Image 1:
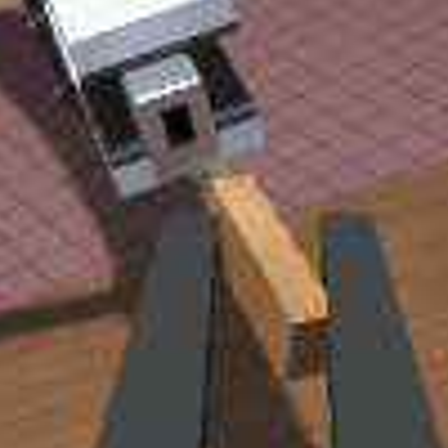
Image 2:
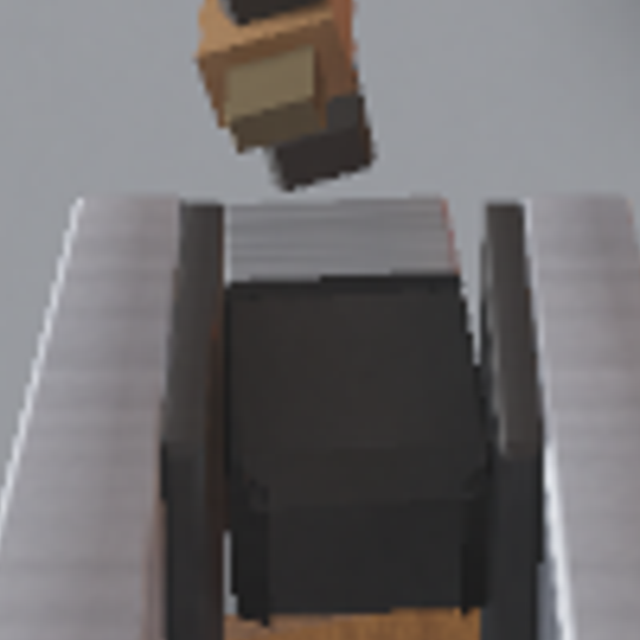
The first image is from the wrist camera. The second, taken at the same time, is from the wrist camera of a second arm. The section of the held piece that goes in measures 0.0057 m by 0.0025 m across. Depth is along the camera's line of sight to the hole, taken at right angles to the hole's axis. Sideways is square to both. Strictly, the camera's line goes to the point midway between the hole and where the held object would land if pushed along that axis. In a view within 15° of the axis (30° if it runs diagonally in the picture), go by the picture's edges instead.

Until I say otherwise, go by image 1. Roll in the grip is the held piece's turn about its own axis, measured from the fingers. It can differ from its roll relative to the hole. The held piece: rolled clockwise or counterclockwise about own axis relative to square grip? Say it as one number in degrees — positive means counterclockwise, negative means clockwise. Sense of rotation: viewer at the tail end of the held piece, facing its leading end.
-6
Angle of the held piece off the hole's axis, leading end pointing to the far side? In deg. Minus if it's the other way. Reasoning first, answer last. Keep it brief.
If it were straight, the held piece would be seen about 38° from end-on
It's seen about 42° from end-on
Its tail end leans 42 - 38 = 4° to the far side, so its leading end points to the near side
Answer: -4
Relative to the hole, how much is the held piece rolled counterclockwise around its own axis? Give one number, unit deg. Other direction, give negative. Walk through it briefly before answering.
Across its leading end, its midline runs from [200, 178] to [218, 175]
Matched to the hole, that would run from [200, 180] to [218, 173]
So it's rolled about 17° clockwise
Answer: -17
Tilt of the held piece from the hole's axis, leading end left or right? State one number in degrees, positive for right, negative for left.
-2
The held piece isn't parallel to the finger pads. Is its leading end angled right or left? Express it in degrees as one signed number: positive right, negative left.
-22
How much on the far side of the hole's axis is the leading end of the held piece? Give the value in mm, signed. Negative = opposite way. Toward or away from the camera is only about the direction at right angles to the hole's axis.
-2.4
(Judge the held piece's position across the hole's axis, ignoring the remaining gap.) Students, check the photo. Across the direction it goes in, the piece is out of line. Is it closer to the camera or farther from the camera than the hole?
Closer
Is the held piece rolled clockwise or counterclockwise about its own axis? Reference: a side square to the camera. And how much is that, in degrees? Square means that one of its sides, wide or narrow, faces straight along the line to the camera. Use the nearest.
Unclear from this view: somewhere between 40° clockwise and 9° clockwise. I'd look again from closer, or from another side.
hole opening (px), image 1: [179, 127]
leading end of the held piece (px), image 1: [209, 176]
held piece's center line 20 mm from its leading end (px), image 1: [268, 276]
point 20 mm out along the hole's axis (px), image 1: [221, 209]
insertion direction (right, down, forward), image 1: [-0.32, -0.51, 0.80]
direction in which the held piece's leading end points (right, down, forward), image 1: [-0.37, -0.55, 0.75]
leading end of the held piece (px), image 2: [274, 125]
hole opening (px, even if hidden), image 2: [332, 271]
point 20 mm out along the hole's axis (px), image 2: [309, 87]
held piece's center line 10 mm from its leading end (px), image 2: [276, 49]
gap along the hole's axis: 16.0 mm
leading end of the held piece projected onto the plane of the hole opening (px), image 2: [289, 275]
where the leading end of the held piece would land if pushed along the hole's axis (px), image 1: [176, 113]
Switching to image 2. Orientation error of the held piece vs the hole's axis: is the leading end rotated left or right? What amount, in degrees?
3° left
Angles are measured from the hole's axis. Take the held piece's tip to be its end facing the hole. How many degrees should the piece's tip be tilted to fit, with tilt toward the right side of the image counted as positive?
3°
